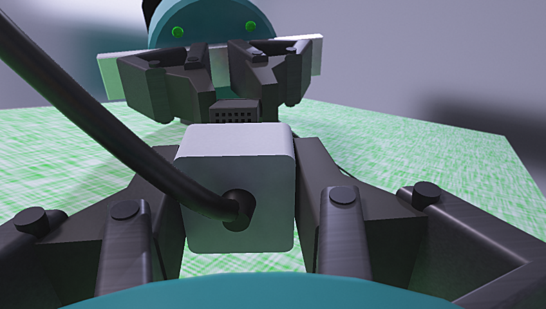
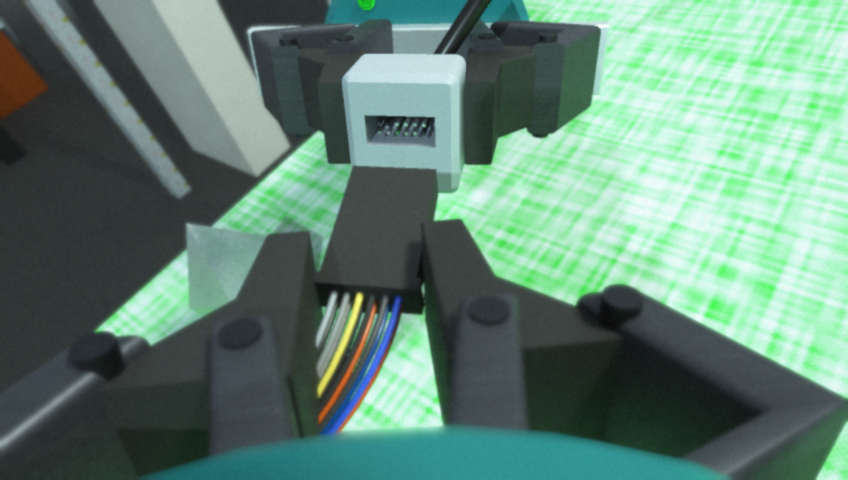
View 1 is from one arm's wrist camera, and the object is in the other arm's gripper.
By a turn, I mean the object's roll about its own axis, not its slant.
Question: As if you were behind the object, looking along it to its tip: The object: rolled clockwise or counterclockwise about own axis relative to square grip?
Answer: Counterclockwise

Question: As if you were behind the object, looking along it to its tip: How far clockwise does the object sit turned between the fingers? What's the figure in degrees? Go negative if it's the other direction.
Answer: -5

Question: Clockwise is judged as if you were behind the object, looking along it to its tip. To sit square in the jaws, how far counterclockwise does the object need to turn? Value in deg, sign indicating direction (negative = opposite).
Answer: -5
